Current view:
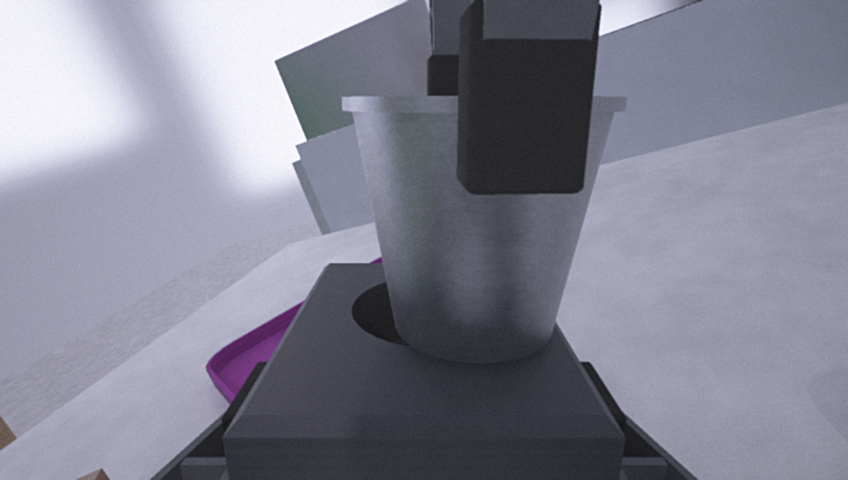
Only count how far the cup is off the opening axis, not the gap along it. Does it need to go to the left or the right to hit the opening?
left
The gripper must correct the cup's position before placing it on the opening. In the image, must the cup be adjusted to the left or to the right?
To the left
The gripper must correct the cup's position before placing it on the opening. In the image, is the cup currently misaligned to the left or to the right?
To the right
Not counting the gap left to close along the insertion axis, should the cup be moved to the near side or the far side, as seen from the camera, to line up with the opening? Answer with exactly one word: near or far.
far
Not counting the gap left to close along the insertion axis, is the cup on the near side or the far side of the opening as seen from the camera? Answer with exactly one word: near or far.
near
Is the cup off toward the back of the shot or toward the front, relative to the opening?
Toward the front
